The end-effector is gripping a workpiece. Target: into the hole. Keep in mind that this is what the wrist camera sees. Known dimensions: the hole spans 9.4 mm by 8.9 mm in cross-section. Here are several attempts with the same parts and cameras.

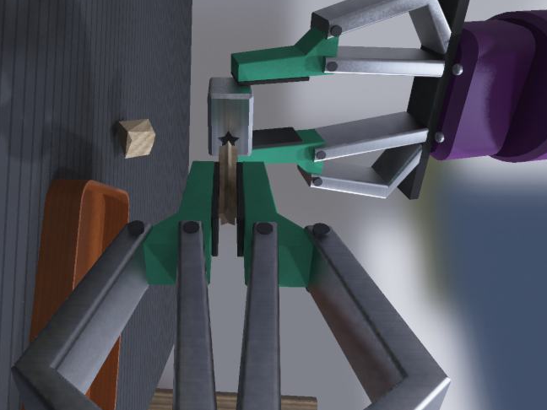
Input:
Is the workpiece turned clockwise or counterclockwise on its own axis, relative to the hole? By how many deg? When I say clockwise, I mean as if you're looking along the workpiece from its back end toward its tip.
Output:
0°
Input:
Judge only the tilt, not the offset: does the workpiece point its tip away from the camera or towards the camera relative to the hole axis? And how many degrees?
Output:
0°
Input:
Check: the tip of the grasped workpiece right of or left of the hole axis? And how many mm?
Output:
0.0 mm
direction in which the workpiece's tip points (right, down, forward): [0.03, -0.46, 0.89]

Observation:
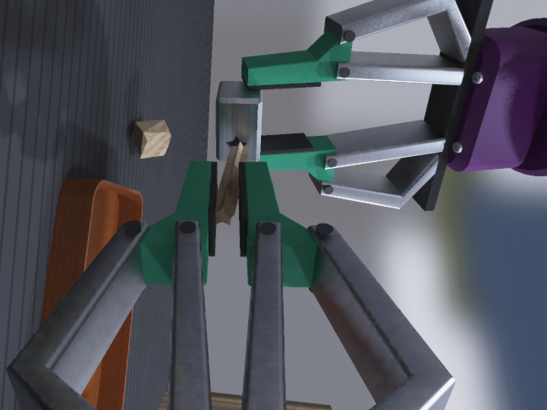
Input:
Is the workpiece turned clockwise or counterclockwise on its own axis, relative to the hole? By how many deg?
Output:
0°
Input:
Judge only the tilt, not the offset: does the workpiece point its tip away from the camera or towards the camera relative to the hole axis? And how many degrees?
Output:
0°
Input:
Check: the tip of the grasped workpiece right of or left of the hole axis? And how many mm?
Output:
1.7 mm right
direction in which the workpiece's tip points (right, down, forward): [0.18, -0.45, 0.88]

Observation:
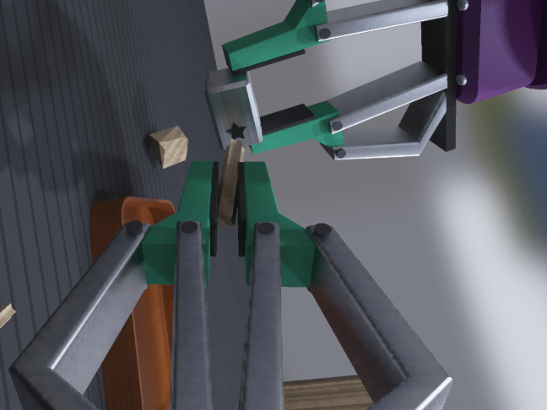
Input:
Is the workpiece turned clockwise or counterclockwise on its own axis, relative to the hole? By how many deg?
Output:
14° counterclockwise
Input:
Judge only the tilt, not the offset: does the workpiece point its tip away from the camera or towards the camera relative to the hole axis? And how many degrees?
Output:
3° towards
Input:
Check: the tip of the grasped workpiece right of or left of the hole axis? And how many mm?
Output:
0.3 mm left
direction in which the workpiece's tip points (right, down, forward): [0.13, -0.52, 0.84]

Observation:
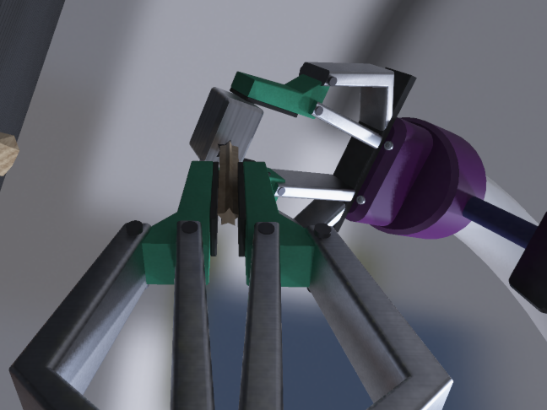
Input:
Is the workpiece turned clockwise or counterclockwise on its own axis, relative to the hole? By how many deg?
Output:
22° counterclockwise
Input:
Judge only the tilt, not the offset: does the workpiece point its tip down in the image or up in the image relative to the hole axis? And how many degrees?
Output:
8° up
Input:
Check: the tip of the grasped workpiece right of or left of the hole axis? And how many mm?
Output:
0.6 mm right
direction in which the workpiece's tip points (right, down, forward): [0.03, -0.46, 0.89]

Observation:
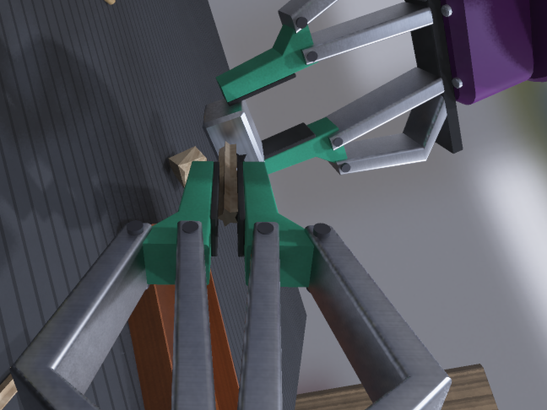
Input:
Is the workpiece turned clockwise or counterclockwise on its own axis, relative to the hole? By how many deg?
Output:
2° clockwise
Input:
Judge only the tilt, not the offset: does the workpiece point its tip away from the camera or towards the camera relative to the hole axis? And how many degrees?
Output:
0°
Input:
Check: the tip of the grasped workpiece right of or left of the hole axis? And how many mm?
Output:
3.8 mm left
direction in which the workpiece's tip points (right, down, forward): [0.03, -0.46, 0.89]

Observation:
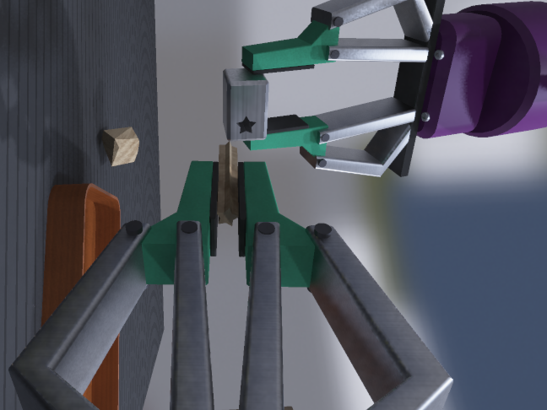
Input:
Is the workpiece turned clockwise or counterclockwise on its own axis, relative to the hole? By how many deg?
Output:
11° clockwise
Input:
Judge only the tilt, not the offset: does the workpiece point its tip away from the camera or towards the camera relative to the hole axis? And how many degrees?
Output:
0°
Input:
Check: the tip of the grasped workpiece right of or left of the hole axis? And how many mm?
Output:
10.4 mm left
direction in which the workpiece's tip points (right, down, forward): [0.03, -0.46, 0.89]

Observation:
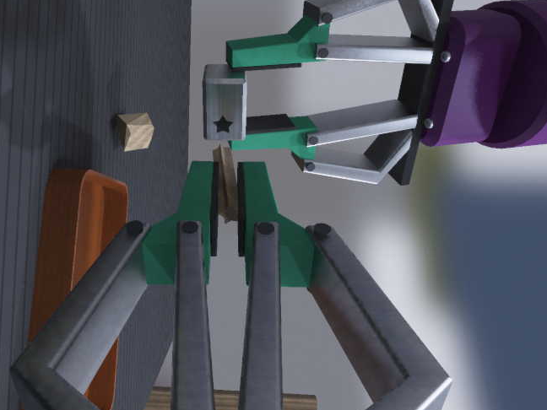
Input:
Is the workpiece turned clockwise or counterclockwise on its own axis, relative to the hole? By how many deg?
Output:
9° counterclockwise
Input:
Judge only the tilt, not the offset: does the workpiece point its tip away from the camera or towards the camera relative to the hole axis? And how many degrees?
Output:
3° away
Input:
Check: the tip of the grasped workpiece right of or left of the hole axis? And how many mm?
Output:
0.1 mm left
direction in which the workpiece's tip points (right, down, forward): [-0.04, -0.42, 0.91]

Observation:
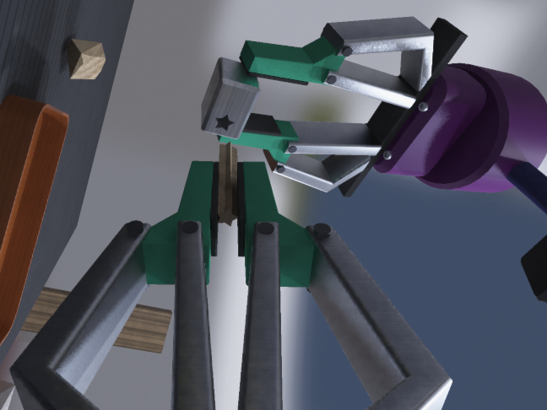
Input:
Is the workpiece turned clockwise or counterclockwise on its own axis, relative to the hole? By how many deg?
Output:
2° counterclockwise
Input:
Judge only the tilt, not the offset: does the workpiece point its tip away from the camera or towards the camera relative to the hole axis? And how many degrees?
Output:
10° away
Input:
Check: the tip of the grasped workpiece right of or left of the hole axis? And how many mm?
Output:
0.9 mm right
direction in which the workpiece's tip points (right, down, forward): [0.03, -0.46, 0.89]
